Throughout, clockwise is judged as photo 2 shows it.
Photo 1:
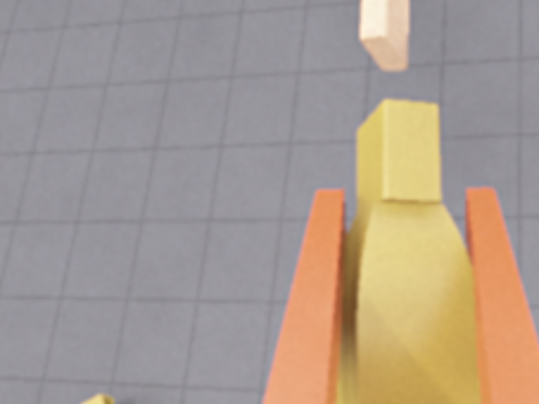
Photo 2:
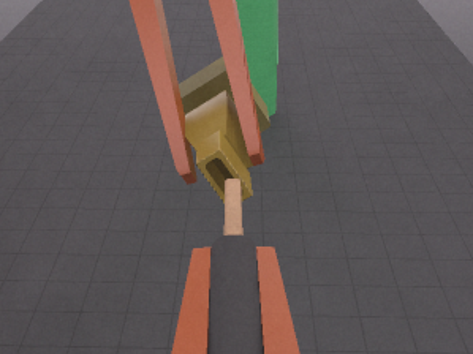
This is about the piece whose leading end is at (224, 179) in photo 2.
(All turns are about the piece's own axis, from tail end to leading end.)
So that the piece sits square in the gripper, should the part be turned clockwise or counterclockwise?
clockwise
